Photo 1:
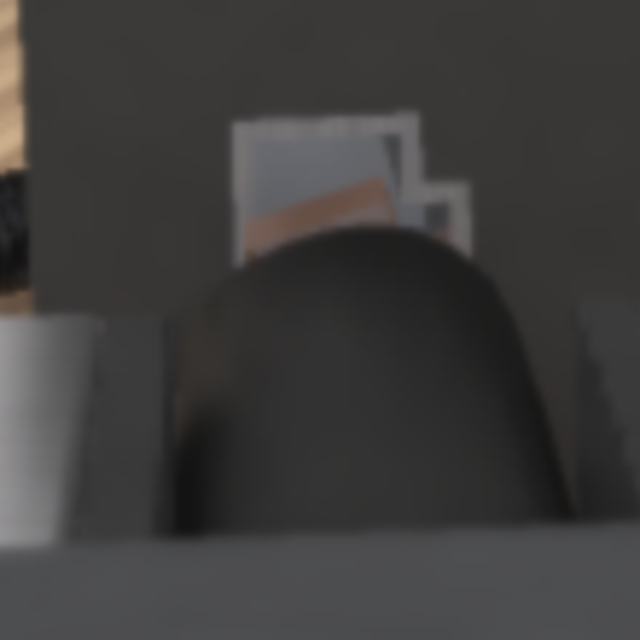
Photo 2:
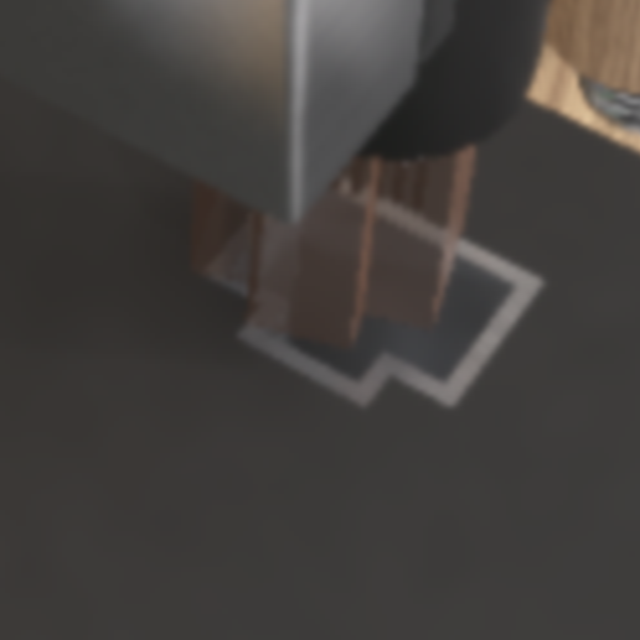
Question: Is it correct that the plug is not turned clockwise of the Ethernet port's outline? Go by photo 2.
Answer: Yes
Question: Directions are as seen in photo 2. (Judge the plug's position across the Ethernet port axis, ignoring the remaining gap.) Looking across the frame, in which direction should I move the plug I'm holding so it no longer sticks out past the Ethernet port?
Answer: To the right.
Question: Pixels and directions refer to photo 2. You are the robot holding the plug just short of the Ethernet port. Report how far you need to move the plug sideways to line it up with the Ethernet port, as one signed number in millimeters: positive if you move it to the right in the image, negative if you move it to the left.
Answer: +2 mm
